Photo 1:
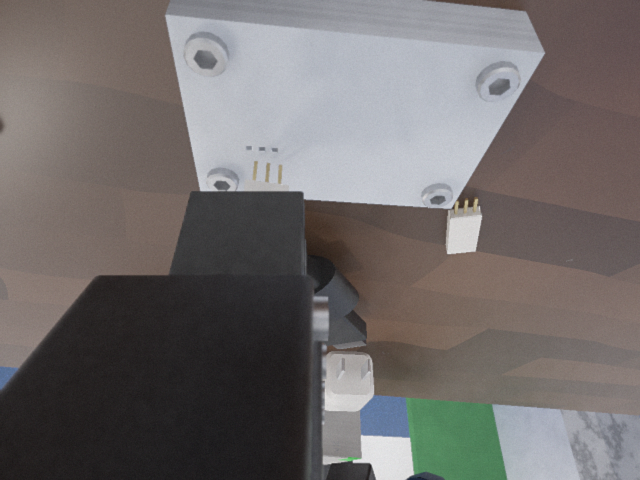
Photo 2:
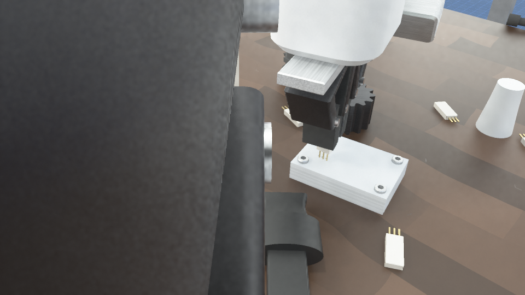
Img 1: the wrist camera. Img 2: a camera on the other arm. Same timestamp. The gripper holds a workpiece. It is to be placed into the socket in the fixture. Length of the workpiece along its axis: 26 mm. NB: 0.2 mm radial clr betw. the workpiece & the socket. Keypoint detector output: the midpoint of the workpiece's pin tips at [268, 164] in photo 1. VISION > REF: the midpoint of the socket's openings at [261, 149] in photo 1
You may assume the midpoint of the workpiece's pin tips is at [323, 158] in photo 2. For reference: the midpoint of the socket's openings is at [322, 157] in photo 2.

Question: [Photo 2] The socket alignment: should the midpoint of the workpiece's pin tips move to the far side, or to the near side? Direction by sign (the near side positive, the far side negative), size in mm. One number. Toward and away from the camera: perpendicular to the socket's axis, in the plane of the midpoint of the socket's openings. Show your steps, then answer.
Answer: Photo 2: tip at [323, 158], socket at [322, 157]
Photo 1: tip at [268, 164], socket at [261, 149]
Let g be the gap along the axis, d the offset away from photo 2's camera, and s the offset to the right in photo 2
s ≈ 0.3 mm
In photo 2 it looks -1.1 mm out along the axis: 0.8 g + 0.6 d = -1.1
In photo 1 it looks 2.8 mm out along the axis: 0.72 g - 0.63 d - 0.29 s = 2.8
Solving: g = 1.1 mm, d = -3.3 mm
Answer: -3.3
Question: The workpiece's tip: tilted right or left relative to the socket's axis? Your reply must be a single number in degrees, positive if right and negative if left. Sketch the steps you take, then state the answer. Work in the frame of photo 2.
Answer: Tip at [323, 158]
10 mm back along its center line: [324, 145]
If it were straight, that would be at [324, 145]
The difference has a component of 0.0 px right
At about 1.72 px/mm, that's 0.0 / 1.72 = 0.0 mm
Its rear end leans asin(0.0 / 10) = 0° that way
Answer: 0
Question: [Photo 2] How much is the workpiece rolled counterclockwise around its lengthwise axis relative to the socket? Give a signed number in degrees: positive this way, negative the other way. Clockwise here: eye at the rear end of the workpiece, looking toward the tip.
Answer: -6
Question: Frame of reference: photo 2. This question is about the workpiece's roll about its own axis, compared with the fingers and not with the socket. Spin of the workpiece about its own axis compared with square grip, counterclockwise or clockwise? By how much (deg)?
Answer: Clockwise, 12 degrees
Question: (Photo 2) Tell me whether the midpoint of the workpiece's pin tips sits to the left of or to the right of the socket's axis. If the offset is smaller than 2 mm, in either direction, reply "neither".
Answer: neither
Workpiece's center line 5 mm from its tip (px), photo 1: [266, 182]
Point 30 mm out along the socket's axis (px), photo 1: [248, 282]
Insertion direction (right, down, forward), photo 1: [0.00, -0.84, 0.54]
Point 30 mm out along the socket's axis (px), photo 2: [328, 115]
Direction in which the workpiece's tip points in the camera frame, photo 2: [-0.03, 0.81, 0.59]
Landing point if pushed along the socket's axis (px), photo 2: [322, 160]
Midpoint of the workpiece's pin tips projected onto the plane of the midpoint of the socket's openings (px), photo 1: [268, 160]
